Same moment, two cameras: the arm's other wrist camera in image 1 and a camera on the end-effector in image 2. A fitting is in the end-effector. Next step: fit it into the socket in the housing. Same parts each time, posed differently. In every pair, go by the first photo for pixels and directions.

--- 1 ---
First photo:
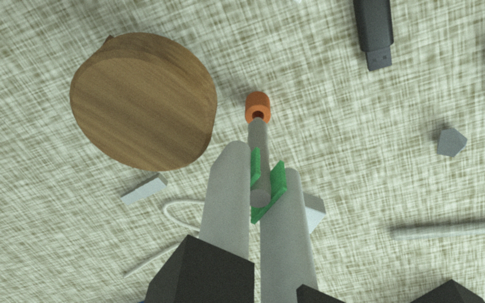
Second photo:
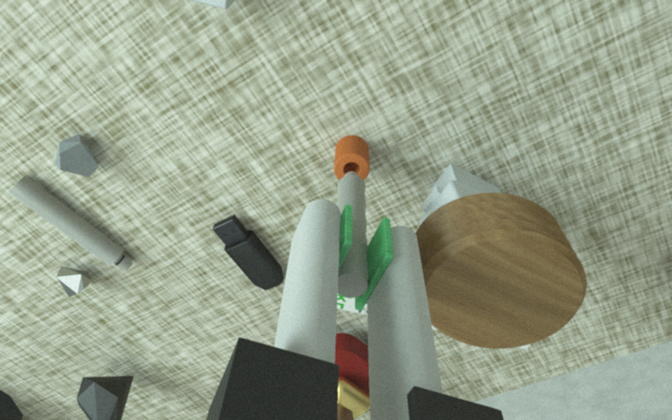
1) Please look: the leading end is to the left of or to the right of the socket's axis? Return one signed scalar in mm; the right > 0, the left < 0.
0.0
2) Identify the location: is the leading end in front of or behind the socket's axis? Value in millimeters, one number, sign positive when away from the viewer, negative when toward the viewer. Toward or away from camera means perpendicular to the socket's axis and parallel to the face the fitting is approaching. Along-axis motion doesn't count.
0.0
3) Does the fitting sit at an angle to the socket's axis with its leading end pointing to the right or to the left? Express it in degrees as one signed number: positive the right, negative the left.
0
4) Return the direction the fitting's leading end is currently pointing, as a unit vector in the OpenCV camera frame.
[0.03, -0.56, 0.83]

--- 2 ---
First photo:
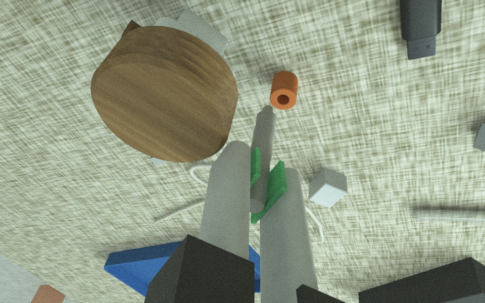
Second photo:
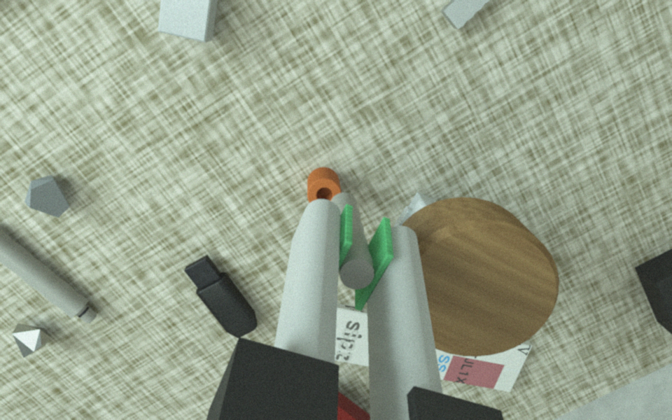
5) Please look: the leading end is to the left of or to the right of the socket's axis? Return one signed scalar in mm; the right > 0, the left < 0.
-7.0
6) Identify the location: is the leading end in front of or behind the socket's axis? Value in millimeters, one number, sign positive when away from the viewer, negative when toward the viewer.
0.7
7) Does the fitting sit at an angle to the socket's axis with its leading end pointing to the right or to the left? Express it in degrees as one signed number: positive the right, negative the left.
0
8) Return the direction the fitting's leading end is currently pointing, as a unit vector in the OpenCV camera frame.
[0.15, -0.71, 0.69]

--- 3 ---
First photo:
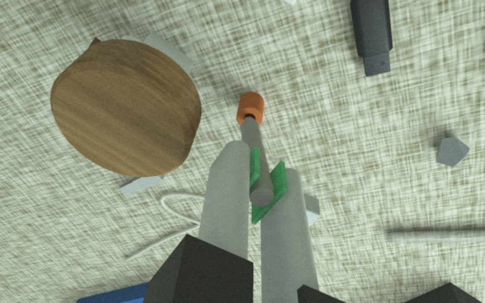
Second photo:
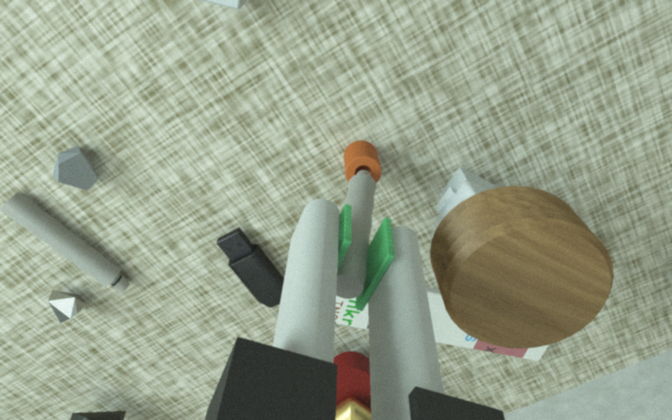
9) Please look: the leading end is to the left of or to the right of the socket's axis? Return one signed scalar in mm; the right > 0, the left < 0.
-0.1
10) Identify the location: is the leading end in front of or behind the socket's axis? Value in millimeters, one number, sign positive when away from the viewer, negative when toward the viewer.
0.1
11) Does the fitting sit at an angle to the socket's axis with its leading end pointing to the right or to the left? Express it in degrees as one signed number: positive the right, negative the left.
-9
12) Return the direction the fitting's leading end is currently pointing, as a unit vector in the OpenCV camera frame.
[-0.07, -0.55, 0.83]

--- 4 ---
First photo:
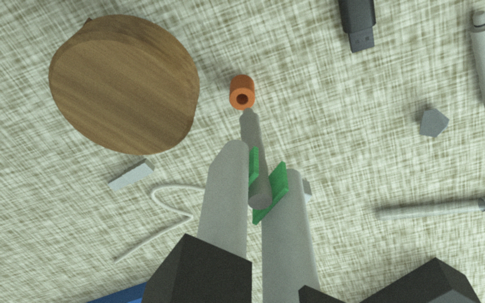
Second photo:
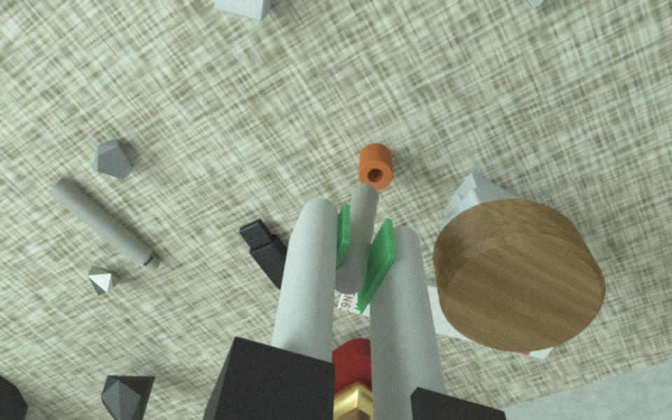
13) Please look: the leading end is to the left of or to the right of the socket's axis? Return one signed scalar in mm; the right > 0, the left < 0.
3.3
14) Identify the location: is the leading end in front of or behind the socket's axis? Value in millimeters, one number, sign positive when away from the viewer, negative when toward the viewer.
1.0
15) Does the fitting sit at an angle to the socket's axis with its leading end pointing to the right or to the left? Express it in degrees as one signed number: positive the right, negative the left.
-4
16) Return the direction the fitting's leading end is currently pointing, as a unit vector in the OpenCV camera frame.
[-0.07, -0.66, 0.75]

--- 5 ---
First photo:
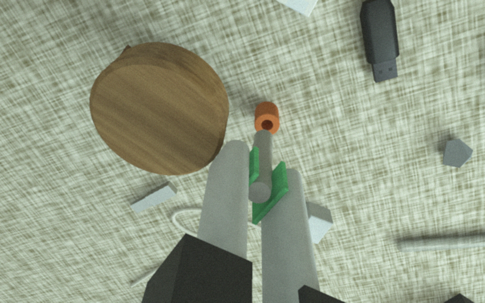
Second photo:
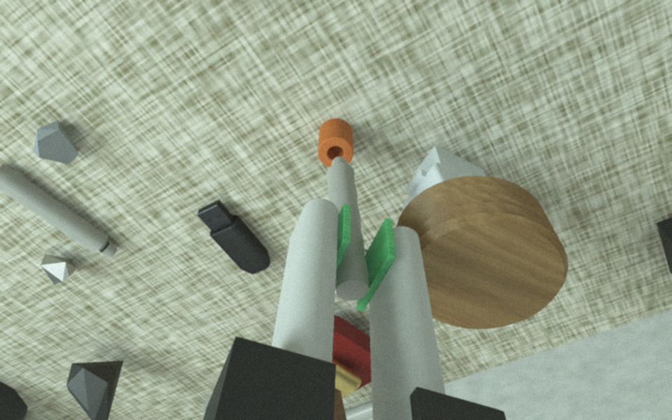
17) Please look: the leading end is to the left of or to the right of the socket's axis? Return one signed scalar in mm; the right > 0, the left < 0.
-1.7
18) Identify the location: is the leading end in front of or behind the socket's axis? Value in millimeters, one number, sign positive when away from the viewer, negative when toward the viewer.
0.9
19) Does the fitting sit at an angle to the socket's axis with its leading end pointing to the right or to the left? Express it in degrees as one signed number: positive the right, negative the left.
2
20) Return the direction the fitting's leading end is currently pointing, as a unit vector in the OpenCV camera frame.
[0.09, -0.41, 0.91]

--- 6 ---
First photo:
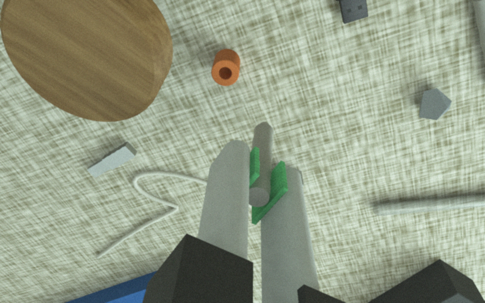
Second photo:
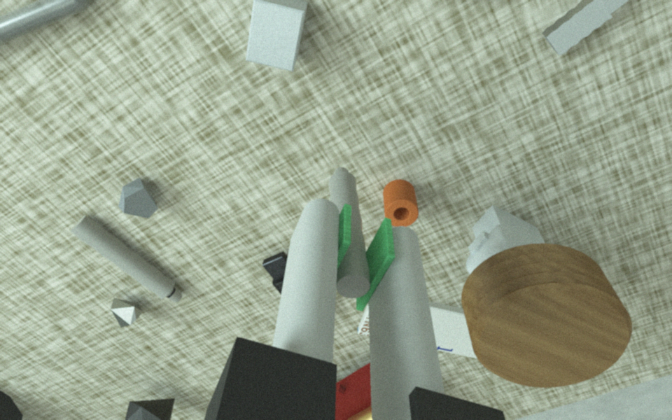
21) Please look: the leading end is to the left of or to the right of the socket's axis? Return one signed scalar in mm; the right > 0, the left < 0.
22.4
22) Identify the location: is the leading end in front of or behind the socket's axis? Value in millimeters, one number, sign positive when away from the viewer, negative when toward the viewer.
26.7
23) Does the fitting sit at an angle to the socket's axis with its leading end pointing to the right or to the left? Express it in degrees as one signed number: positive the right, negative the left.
4
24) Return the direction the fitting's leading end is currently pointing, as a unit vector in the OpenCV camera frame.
[0.10, -0.51, 0.85]
